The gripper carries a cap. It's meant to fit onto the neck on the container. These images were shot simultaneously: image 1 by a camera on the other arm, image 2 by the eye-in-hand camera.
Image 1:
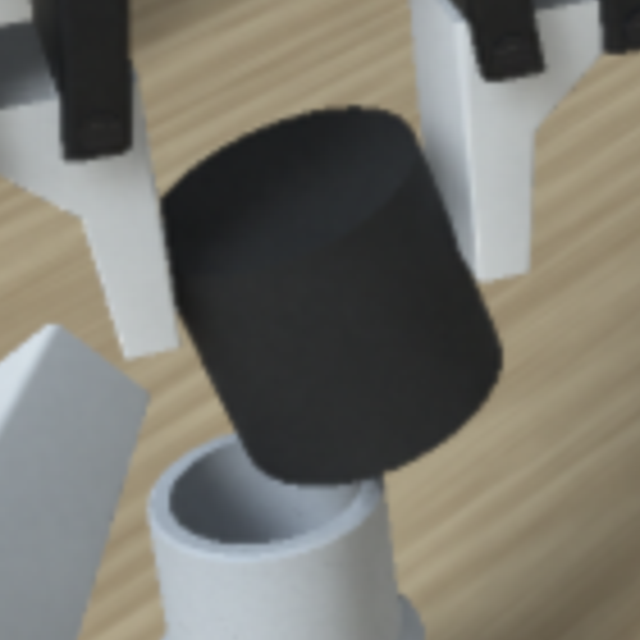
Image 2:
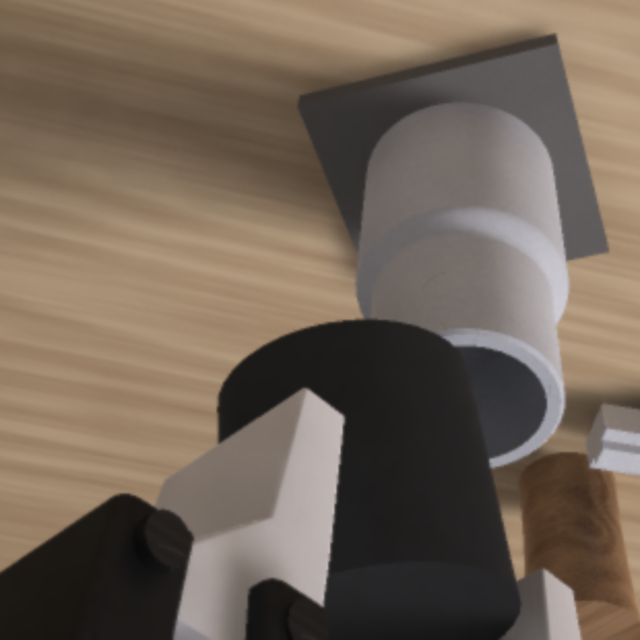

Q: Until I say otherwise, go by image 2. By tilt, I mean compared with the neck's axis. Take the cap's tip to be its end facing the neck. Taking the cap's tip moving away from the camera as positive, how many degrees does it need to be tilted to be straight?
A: 11°
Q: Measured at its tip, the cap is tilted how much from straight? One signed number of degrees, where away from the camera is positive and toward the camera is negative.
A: -11°
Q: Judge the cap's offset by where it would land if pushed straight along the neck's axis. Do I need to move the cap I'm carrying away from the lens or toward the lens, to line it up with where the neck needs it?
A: I need to move it away from the lens.
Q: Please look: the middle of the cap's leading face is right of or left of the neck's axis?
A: left
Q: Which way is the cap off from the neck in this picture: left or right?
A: left
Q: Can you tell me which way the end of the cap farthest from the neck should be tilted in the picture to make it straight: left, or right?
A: Left
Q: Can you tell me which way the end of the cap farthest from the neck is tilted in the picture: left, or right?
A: Right
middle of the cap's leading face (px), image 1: (374, 394)
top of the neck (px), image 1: (266, 487)
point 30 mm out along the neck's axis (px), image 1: (233, 257)
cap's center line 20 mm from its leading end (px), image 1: (313, 260)
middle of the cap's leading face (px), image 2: (345, 395)
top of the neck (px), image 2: (464, 406)
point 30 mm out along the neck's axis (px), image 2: (468, 605)
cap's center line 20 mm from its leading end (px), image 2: (364, 542)
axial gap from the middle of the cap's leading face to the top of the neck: 4.3 mm
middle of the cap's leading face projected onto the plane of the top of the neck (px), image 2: (347, 371)
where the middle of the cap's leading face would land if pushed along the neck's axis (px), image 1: (377, 425)
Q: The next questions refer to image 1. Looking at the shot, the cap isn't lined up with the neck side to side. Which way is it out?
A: Right
